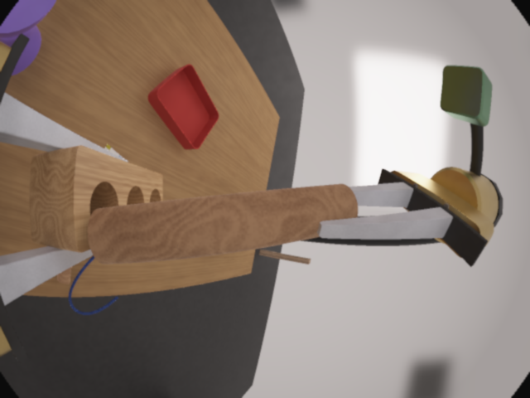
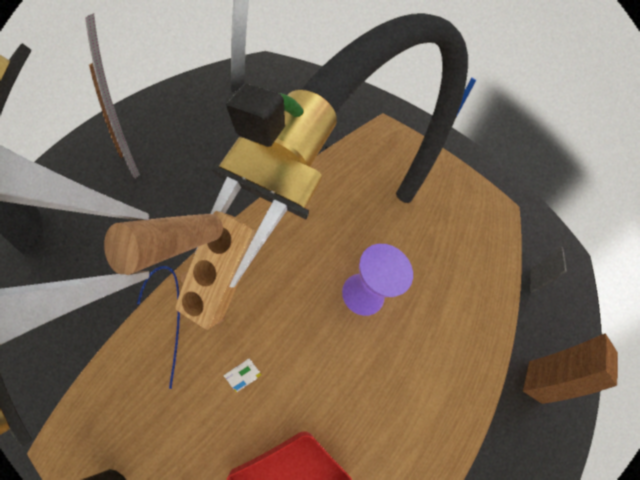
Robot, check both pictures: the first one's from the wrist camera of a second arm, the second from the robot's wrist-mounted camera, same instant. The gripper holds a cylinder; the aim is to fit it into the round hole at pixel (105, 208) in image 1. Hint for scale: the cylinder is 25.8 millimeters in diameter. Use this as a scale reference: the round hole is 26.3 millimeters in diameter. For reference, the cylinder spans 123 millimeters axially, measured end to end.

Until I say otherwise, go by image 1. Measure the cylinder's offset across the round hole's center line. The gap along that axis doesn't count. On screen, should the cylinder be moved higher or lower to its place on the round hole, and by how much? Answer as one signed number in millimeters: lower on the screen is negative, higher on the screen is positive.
+13.4 mm

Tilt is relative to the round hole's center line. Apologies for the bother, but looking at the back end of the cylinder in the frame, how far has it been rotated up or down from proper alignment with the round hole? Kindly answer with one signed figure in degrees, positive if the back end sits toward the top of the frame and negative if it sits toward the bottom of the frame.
+6.8°

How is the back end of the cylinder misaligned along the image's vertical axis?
Tilted up

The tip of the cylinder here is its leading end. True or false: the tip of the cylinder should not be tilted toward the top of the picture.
False

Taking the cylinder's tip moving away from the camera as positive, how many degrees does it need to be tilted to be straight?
6.2°

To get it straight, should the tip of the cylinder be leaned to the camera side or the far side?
Lean it 6.2° to the far side.

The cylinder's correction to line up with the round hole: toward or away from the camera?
Away

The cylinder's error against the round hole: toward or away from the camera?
Toward
